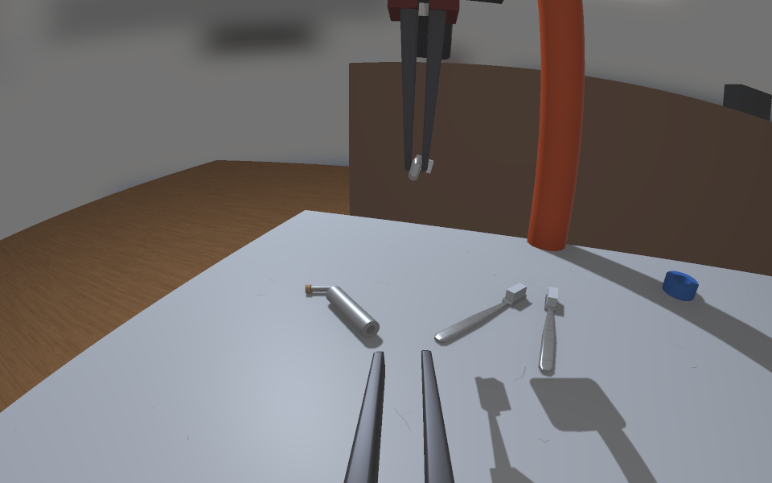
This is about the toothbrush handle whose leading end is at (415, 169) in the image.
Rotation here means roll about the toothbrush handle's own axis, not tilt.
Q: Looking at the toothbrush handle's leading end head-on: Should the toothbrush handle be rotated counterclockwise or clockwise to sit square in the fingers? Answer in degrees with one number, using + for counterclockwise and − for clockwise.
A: 13.3
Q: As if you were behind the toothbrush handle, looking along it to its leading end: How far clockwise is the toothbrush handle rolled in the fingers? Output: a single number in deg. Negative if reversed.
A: -13.3
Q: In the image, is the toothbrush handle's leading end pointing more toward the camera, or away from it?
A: Toward
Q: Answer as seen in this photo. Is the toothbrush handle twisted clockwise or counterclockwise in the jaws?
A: Clockwise
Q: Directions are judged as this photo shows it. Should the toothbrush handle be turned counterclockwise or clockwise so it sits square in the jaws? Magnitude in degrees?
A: Counterclockwise, 13.3 degrees
